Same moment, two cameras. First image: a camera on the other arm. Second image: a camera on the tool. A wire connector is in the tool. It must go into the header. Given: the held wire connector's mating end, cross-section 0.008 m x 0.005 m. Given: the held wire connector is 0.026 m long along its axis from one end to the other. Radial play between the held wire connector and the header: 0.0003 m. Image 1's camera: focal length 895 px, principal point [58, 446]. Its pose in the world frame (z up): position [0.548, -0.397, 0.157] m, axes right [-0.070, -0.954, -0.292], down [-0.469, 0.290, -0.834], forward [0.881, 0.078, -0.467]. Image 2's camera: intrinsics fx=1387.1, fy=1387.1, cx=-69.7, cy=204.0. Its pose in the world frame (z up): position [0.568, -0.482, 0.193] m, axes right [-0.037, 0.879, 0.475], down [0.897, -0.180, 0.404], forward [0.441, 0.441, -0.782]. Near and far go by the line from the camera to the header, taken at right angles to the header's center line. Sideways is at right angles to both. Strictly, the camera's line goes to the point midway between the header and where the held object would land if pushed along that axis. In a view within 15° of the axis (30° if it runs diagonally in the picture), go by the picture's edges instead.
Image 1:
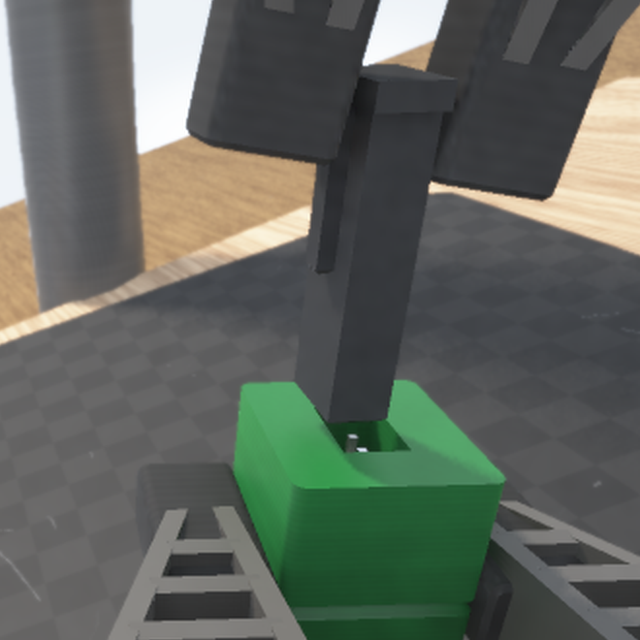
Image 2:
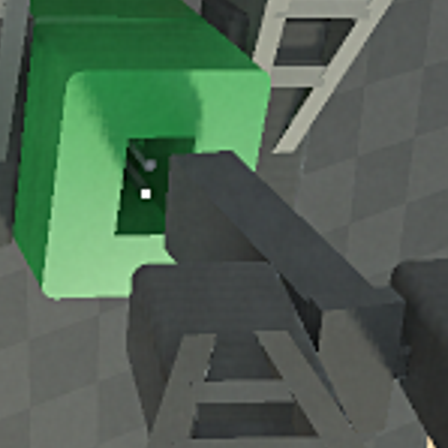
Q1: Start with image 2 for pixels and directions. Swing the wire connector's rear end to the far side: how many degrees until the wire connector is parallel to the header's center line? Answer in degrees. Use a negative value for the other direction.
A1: 0
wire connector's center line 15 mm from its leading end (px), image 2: [278, 288]
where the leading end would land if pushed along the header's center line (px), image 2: [183, 183]
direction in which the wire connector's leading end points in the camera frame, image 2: [-0.21, -0.42, 0.88]
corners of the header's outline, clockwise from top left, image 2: [128, 138], [196, 136], [180, 234], [114, 236]
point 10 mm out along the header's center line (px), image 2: [201, 245]
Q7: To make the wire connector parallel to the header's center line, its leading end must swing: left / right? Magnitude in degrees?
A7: 1° right
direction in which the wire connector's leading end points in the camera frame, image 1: [0.02, 0.87, 0.49]
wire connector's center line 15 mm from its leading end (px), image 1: [364, 227]
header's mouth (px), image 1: [360, 427]
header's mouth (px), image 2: [154, 187]
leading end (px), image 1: [338, 402]
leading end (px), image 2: [195, 197]
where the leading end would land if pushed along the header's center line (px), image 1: [333, 429]
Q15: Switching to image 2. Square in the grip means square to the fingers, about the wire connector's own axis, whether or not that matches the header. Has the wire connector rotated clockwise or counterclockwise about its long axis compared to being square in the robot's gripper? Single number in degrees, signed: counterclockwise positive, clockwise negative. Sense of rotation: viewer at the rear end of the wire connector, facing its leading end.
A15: 0
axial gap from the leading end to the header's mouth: 2.6 mm
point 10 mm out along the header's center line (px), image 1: [378, 318]
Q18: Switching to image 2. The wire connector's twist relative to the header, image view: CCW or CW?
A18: CCW
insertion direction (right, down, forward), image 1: [0.01, 0.88, 0.47]
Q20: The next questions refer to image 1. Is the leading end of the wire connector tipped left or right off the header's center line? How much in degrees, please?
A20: 0°
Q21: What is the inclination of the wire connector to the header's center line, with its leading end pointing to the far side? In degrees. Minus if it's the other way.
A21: 1
